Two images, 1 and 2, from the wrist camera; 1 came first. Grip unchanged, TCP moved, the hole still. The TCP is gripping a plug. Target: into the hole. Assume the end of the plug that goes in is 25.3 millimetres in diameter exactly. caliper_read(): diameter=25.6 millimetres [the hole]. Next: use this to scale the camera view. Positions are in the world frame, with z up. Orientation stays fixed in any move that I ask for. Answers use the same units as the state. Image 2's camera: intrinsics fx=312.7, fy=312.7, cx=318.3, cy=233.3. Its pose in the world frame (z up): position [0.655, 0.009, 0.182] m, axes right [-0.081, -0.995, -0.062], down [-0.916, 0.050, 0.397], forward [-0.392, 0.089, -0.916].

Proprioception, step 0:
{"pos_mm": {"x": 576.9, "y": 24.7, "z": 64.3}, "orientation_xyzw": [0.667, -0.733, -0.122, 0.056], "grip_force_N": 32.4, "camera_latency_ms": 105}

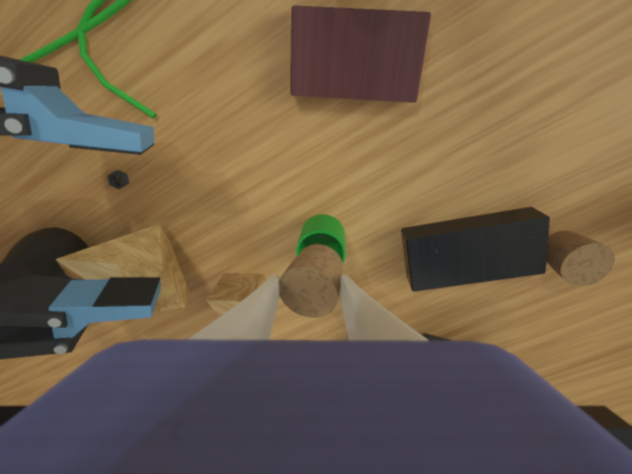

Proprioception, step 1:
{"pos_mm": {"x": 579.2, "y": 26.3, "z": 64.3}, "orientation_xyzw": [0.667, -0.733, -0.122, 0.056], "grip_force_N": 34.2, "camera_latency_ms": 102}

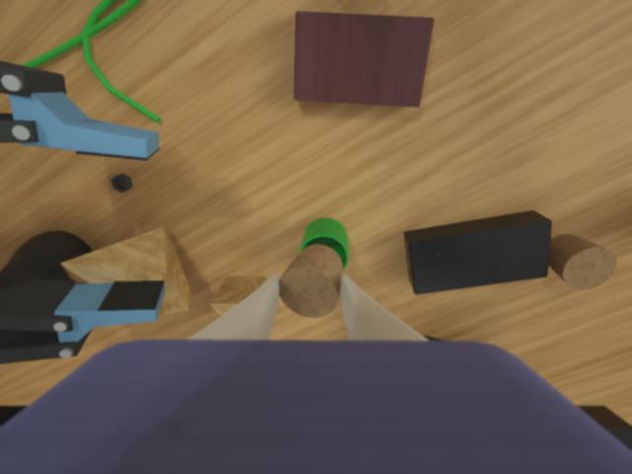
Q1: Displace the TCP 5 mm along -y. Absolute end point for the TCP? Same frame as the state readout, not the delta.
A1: {"x": 579.2, "y": 21.3, "z": 64.3}
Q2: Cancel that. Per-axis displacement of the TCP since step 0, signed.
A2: {"x": 2.3, "y": 1.6, "z": 0.0}
